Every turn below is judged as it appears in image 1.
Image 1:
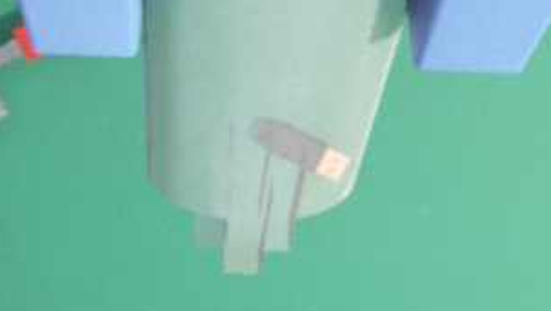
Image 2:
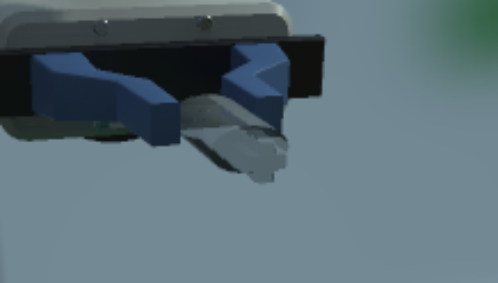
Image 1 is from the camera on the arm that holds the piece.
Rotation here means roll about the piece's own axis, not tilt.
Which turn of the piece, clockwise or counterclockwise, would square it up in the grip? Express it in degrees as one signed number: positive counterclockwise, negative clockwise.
0.0
